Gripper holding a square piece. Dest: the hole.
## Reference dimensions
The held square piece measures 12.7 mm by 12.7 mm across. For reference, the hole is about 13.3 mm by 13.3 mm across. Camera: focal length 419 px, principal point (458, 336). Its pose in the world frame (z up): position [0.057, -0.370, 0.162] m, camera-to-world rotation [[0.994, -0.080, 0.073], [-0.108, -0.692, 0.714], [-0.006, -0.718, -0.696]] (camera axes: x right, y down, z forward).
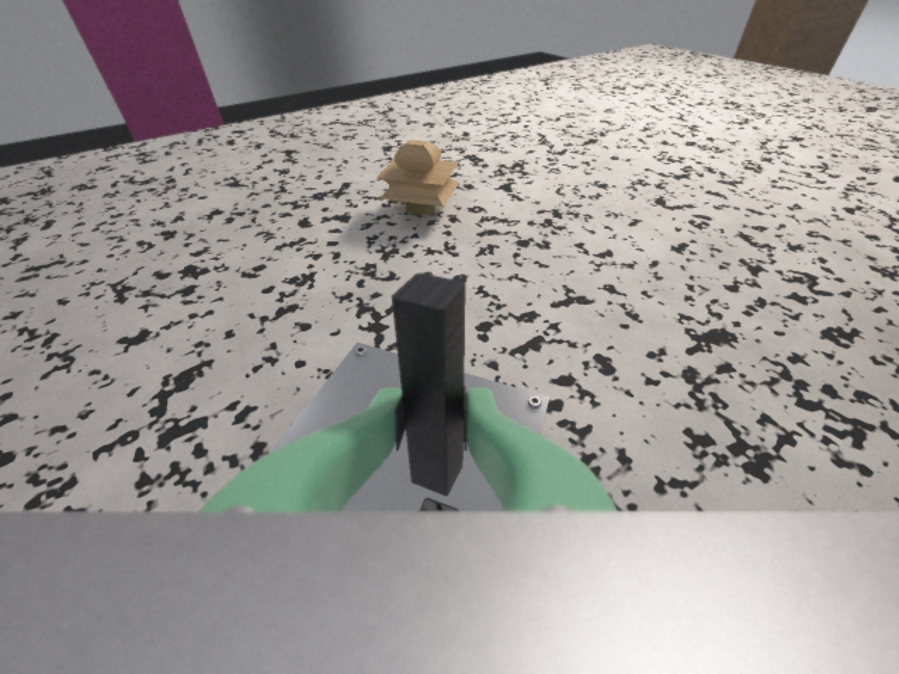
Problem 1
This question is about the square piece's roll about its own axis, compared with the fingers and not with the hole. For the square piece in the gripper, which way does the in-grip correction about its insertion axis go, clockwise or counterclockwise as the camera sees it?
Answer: counterclockwise
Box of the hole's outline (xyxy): [409, 496, 460, 546]
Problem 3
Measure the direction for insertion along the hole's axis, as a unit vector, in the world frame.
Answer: [0.00, 0.00, -1.00]
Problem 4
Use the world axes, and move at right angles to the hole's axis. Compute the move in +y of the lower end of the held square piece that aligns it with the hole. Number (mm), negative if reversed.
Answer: -5
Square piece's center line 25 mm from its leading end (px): (435, 418)
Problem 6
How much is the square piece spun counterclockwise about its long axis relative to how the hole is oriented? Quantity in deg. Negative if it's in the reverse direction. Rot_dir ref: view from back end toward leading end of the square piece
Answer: -2.4
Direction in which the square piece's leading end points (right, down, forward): [0.00, 0.81, 0.59]
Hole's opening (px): (435, 520)
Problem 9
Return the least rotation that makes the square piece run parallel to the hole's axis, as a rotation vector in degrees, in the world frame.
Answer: [8, -1, 0]
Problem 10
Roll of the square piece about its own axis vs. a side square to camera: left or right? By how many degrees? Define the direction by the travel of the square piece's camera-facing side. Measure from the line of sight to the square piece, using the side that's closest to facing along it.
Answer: 27.8 degrees left
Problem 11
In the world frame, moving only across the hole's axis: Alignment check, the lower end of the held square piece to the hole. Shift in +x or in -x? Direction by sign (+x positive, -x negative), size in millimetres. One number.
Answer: -2
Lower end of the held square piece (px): (437, 473)
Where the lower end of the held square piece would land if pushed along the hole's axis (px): (440, 505)
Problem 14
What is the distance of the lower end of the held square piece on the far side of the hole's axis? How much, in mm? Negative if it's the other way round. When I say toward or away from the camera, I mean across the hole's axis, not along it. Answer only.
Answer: 5
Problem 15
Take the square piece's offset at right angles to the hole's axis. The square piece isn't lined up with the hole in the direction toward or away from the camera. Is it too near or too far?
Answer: Too far
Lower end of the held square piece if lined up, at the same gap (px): (431, 488)
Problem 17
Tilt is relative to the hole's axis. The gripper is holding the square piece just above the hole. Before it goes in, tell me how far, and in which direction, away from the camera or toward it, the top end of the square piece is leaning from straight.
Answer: 8.0 degrees, away from the camera
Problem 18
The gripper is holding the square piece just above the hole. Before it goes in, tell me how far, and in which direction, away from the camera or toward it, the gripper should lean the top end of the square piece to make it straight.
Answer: 8.0 degrees, toward the camera
